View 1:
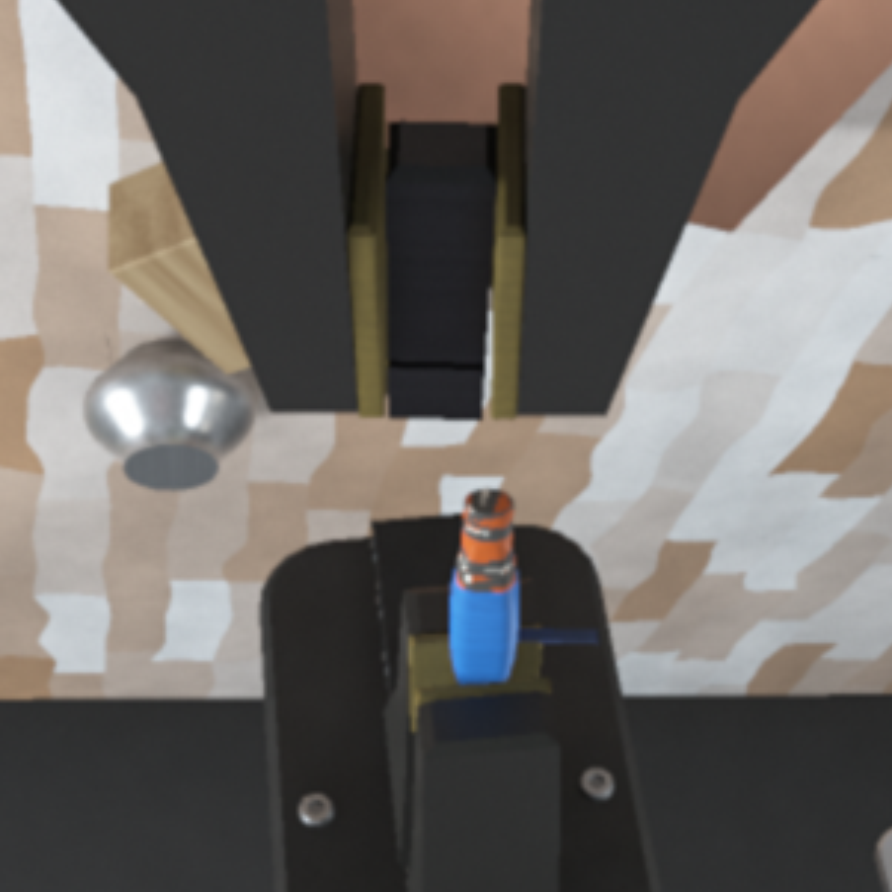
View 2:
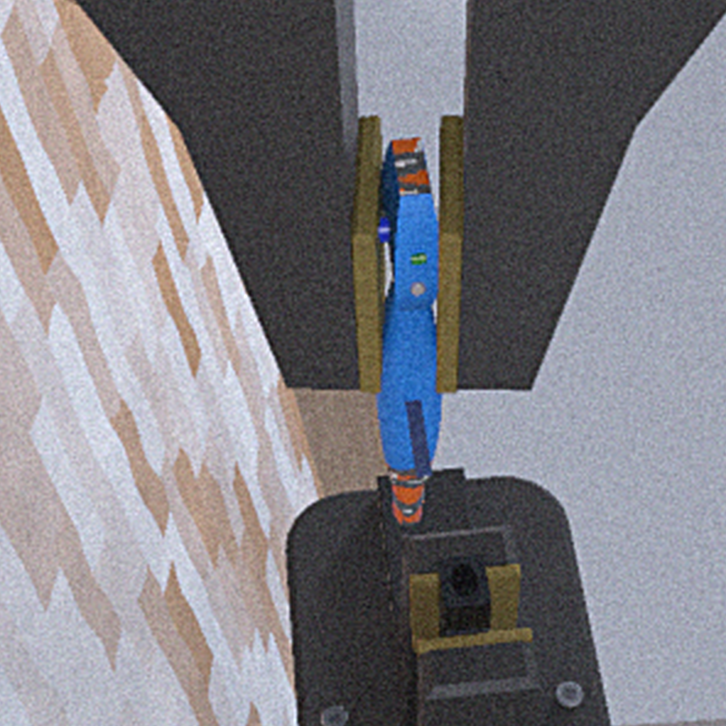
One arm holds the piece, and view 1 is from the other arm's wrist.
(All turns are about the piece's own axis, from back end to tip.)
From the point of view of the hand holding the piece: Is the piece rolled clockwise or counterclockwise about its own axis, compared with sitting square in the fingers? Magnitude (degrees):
counterclockwise, 7.9°
